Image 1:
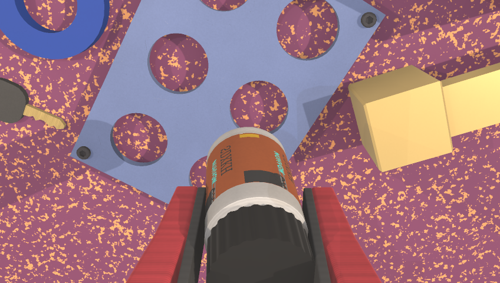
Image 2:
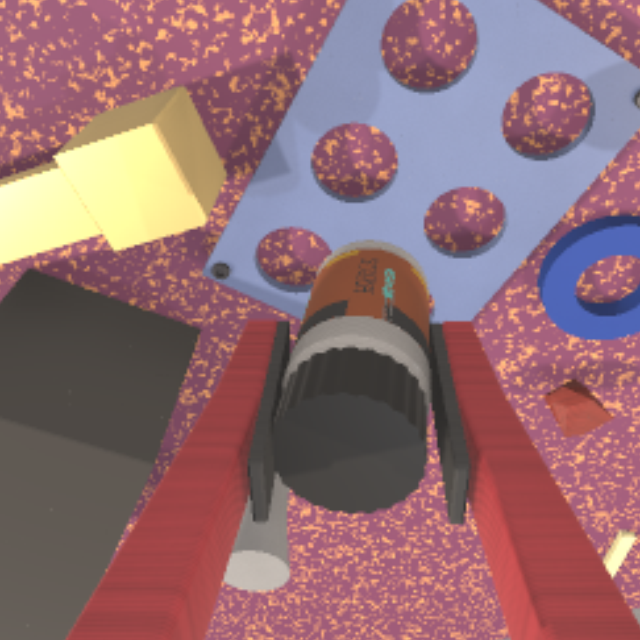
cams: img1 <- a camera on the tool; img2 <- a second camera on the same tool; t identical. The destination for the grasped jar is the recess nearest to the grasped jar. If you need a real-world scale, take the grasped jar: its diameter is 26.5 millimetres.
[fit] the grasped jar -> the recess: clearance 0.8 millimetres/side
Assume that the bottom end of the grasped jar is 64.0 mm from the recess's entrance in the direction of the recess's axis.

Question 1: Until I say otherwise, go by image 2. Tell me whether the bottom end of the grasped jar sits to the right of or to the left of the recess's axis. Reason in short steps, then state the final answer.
Leading end at (372, 287), recess at (354, 164)
Gap along the axis ≈ 64.0 mm
Pushed straight in, it lands at (371, 170)
Its miss has a component of 16.5 px to the right
Scale that way ≈ 3.11 px/mm
Offset = 16.5 / 3.11 = 5.3 mm
Answer: Right

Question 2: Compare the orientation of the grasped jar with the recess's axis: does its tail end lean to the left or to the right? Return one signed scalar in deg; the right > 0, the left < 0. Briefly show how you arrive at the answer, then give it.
Leading end at (372, 287)
50 mm back along its center line: (349, 437)
If it were straight, that would be at (373, 463)
The difference has a component of 24.1 px to the left
At about 6.06 px/mm, that's 24.1 / 6.06 = 4.0 mm
Its tail end leans asin(4.0 / 50) = 5° that way, so its leading end points to the right
Answer: -5

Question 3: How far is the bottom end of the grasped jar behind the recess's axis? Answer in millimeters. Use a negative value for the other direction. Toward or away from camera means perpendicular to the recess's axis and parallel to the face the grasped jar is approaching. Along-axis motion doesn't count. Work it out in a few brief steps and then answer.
Image 2: leading end at (372, 287), recess at (354, 164)
Image 1: leading end at (246, 159), recess at (258, 109)
Let g be the gap along the axis, d the offset away from image 2's camera, and s the offset to the right in image 2
s ≈ 5.3 mm
In image 2 it looks 28.4 mm out along the axis: 0.42 g + 0.91 d - 0.03 s = 28.4
In image 1 it looks 16.6 mm out along the axis: 0.29 g - 0.95 d - 0.06 s = 16.6
Solving: g = 64.2 mm, d = 1.8 mm
Answer: +1.8

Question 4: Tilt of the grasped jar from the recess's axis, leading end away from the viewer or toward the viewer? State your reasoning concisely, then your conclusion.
If it were straight, the grasped jar would be seen about 36° from end-on
It's seen about 30° from end-on
Its tail end leans 36 - 30 = 6° toward the viewer, so its leading end points away from the viewer
Answer: Away
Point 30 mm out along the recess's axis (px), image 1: (260, 130)
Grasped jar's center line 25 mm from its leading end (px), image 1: (252, 203)
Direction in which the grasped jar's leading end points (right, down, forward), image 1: [-0.07, -0.47, 0.88]
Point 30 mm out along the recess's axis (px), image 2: (352, 209)
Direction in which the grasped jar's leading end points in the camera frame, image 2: [0.10, -0.44, 0.89]
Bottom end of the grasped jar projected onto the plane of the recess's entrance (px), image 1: (247, 105)

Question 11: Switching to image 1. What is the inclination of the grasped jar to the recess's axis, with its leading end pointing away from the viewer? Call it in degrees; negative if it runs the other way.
-7

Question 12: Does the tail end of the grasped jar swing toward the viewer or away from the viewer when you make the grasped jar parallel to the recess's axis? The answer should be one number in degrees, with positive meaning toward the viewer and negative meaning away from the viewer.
+7
